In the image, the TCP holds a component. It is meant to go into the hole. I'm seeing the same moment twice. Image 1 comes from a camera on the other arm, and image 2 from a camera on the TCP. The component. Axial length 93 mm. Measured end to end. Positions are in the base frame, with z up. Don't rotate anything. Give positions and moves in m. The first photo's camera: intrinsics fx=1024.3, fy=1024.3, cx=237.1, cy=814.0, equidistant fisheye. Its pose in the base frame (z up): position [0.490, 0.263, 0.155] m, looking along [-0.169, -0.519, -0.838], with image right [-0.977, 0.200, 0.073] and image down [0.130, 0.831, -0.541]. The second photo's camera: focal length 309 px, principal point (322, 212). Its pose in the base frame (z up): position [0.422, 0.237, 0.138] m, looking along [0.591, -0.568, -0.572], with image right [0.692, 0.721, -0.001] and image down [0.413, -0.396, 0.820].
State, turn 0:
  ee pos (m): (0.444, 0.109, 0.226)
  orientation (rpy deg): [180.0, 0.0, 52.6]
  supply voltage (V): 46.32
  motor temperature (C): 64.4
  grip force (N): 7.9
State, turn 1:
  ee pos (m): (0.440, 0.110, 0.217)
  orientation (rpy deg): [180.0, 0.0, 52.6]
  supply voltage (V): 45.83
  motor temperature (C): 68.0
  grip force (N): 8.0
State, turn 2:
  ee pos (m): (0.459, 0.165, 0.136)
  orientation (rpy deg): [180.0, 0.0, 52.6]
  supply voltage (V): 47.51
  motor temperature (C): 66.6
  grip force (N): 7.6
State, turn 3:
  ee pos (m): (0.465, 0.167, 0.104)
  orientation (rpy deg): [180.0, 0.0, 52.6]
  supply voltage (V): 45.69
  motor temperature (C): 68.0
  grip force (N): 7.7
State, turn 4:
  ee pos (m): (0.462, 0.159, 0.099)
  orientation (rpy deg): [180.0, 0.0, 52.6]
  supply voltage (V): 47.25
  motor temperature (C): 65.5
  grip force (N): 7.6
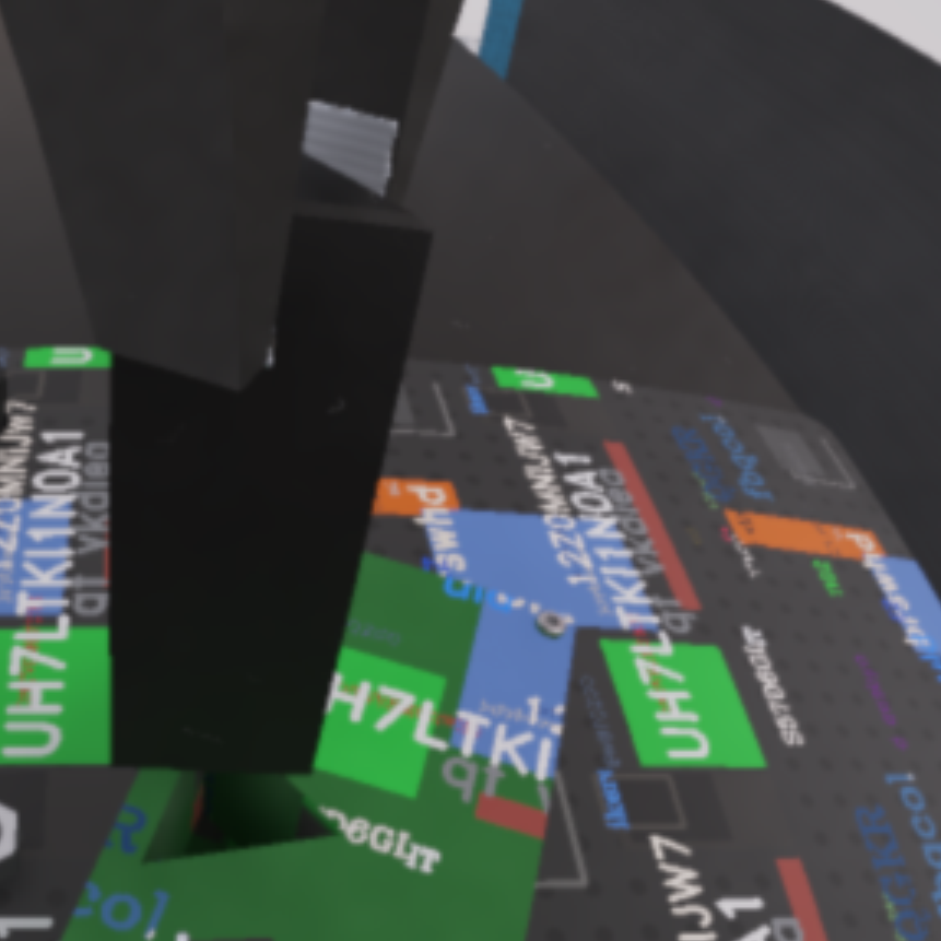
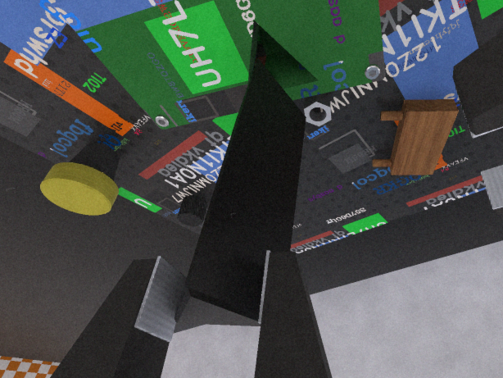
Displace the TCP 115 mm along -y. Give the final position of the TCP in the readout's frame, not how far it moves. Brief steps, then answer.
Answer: Now at (0.462, 0.159, 0.099)
Move by (0.000, -0.115, 0.000)
x: 0.462 + 0.000 = 0.462
y: 0.159 - 0.115 = 0.044
z: 0.099 + 0.000 = 0.099
Answer: (0.462, 0.044, 0.099)
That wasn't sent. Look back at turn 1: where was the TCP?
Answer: (0.440, 0.110, 0.217)
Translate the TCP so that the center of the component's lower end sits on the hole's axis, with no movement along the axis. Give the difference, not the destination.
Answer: (-0.003, 0.006, 0.000)
